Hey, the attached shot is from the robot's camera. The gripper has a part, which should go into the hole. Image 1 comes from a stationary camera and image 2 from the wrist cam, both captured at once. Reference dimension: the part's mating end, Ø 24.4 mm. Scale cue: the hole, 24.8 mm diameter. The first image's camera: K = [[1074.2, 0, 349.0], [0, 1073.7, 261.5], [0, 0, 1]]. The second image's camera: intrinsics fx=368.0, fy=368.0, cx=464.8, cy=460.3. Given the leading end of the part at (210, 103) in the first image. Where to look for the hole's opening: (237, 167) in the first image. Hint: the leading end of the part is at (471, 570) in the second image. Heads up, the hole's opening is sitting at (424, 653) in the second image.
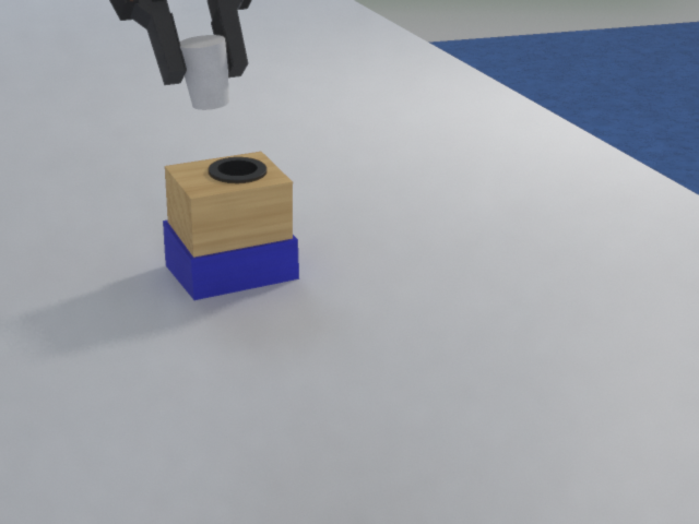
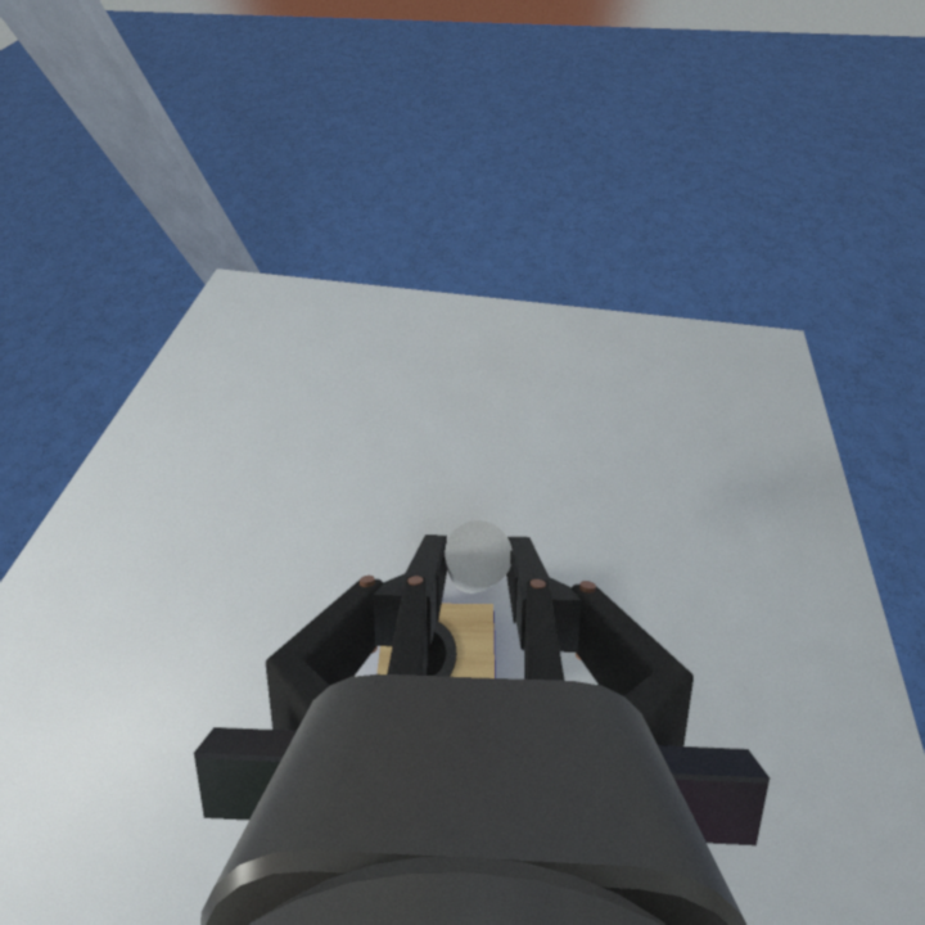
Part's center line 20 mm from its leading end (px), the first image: (205, 69)
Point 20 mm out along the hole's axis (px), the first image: (236, 137)
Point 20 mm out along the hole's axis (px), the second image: (419, 650)
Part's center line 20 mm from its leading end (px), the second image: (475, 561)
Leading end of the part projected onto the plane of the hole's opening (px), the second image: (472, 594)
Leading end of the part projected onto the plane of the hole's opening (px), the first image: (214, 194)
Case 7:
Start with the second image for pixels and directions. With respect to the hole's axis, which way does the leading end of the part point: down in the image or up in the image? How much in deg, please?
4 deg up
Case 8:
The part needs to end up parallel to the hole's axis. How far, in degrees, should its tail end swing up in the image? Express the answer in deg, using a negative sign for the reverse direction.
4
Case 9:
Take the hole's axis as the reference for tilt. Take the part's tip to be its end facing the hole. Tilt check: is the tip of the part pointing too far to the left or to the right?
left
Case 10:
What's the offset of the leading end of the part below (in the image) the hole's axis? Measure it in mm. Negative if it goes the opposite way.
-31
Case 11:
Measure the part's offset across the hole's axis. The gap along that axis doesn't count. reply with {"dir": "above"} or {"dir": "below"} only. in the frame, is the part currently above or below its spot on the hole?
{"dir": "above"}
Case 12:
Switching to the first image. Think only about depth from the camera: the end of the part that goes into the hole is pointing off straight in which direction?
Toward the camera
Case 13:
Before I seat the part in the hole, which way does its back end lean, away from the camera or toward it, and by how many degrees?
Away from the camera, by 2 degrees.
